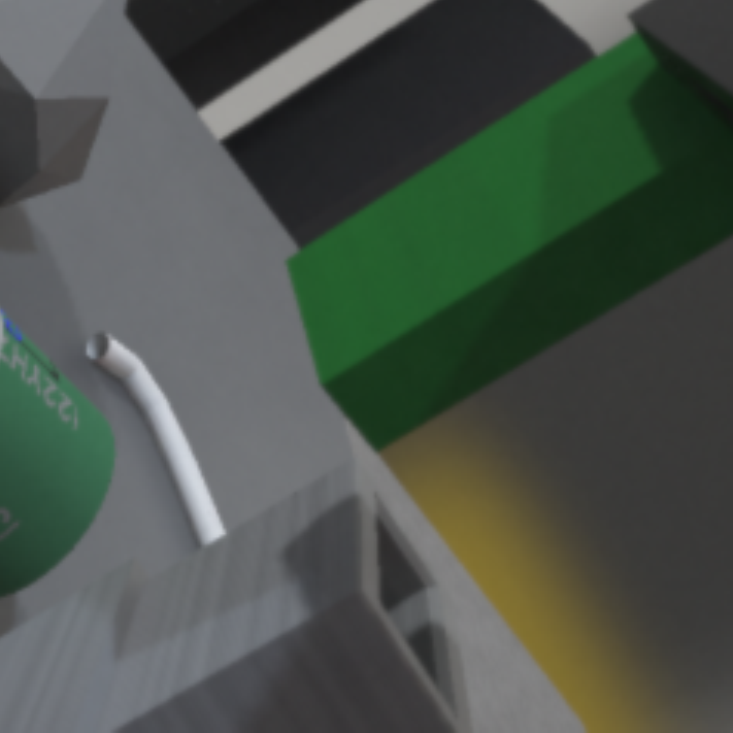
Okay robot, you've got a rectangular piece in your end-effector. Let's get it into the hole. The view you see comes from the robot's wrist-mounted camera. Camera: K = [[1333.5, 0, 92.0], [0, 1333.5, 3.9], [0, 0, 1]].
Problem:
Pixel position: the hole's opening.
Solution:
[412, 594]
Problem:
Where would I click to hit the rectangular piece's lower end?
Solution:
[327, 349]
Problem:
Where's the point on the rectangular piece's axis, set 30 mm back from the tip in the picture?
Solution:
[638, 153]
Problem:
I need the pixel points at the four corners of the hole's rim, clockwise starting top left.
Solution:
[380, 502], [434, 582], [450, 704], [385, 607]
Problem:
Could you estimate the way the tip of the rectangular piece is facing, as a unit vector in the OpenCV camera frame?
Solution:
[-0.80, 0.57, 0.19]
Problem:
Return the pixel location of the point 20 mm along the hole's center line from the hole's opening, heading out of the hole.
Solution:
[614, 478]
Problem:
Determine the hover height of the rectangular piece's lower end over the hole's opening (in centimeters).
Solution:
0.7 cm
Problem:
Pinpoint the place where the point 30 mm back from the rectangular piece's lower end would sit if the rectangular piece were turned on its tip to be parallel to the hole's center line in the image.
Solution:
[640, 157]
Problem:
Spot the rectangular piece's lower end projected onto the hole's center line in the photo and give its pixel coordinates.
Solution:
[476, 557]
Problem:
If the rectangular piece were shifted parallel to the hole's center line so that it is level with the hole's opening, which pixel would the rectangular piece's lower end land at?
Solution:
[262, 389]
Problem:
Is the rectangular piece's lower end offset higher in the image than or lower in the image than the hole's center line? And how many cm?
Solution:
Higher, 2.0 cm
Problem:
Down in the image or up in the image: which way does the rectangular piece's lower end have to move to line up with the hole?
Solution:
Down
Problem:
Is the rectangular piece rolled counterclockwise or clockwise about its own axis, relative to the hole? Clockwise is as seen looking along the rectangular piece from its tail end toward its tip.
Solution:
Counterclockwise
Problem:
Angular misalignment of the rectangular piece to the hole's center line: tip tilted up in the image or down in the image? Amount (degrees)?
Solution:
Down, 1°
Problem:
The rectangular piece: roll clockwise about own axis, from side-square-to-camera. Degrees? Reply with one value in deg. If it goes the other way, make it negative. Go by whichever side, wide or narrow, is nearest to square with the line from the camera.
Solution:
-32
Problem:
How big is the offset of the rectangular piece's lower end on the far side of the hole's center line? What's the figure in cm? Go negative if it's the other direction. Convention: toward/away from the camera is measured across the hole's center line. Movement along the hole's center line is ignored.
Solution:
-1.1
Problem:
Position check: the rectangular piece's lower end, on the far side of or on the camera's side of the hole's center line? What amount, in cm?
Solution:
Camera's side, 1.1 cm
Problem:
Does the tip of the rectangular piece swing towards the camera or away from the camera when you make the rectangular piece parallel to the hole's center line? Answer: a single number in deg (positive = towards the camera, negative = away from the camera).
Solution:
1
